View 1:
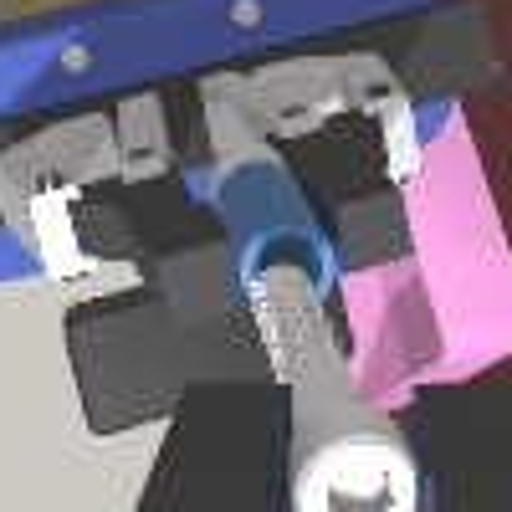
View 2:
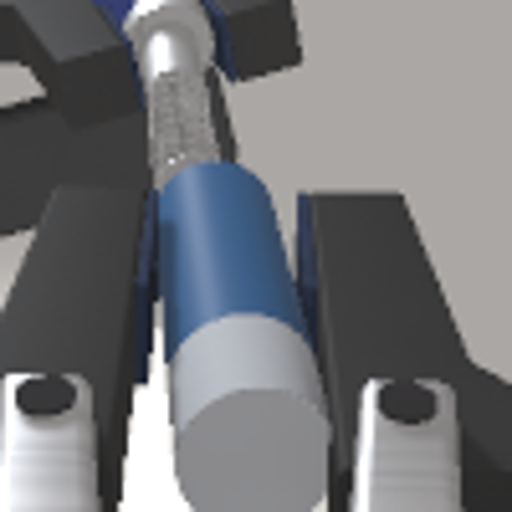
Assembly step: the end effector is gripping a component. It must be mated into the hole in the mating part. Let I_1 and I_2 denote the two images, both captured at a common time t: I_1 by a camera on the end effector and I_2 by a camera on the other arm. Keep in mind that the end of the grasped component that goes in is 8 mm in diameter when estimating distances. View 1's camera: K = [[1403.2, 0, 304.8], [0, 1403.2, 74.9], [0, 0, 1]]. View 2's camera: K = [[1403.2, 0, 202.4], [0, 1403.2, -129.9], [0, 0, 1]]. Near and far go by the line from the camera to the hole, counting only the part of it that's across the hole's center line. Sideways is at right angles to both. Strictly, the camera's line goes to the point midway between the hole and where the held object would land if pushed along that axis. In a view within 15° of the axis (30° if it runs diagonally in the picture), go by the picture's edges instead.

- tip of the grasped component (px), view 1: (281, 291)
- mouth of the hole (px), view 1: (288, 269)
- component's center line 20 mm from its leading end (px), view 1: (308, 361)
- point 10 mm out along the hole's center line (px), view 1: (300, 296)
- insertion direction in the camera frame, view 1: [-0.17, -0.22, 0.96]
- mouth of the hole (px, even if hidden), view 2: (214, 216)
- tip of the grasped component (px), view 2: (189, 188)
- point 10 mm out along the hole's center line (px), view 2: (207, 176)
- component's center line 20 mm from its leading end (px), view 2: (179, 112)
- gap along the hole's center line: 7.7 mm
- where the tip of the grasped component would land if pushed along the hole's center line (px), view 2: (194, 220)
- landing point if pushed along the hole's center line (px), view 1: (272, 270)
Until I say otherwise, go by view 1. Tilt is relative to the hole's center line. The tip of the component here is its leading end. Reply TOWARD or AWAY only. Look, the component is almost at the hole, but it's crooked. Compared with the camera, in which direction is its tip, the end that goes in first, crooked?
TOWARD
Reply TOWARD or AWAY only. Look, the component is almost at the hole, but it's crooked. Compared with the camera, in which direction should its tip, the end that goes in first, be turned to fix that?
AWAY
